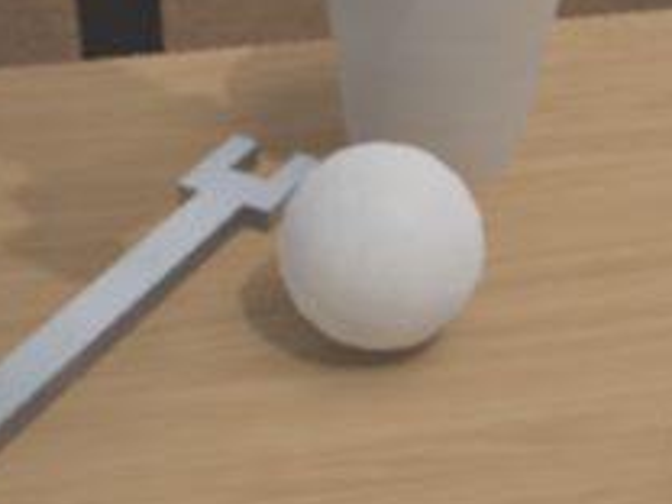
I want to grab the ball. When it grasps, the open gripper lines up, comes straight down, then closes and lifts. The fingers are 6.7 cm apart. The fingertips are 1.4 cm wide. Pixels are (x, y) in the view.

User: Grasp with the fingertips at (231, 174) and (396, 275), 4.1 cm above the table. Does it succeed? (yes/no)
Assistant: no
